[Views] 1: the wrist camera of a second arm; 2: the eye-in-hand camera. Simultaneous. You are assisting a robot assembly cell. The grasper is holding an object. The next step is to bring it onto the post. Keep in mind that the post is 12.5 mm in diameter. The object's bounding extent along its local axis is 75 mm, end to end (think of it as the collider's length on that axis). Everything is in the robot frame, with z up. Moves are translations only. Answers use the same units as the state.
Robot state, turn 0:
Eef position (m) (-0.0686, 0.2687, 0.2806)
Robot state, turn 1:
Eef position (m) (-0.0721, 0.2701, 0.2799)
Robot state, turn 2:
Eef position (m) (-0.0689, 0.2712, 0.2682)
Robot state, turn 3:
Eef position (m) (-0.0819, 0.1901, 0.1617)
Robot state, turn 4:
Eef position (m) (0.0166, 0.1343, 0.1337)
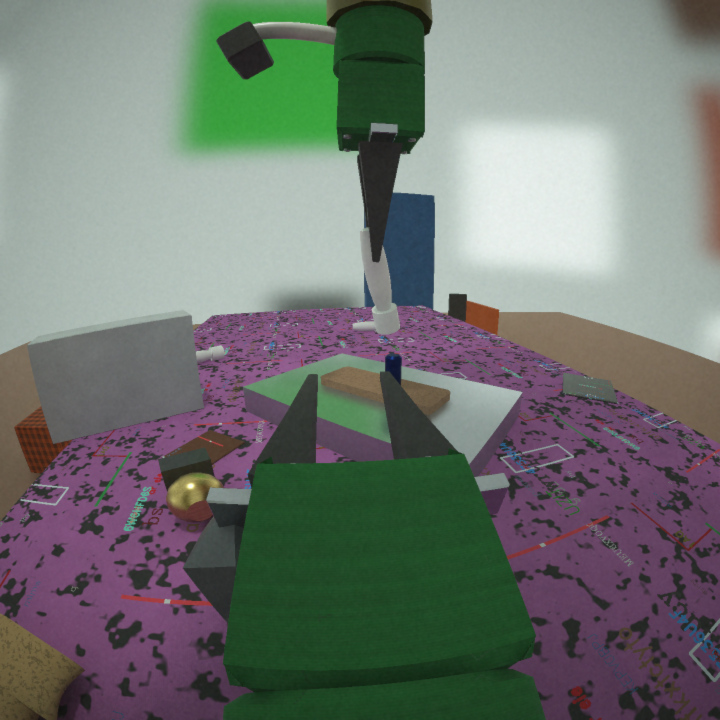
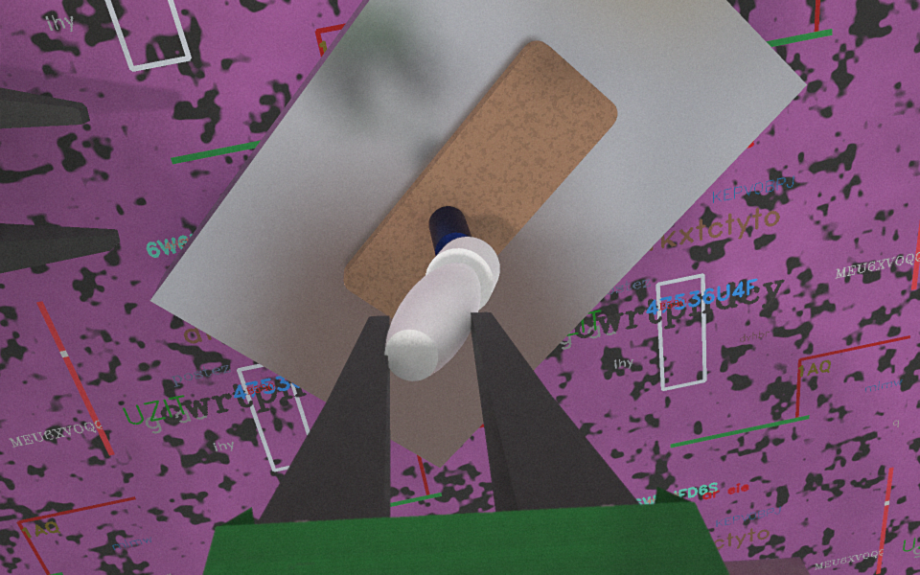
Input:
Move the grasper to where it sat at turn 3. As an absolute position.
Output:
(-0.0819, 0.1901, 0.1617)
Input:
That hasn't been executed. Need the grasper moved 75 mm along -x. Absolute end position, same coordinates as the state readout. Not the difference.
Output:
(-0.0584, 0.1343, 0.1337)
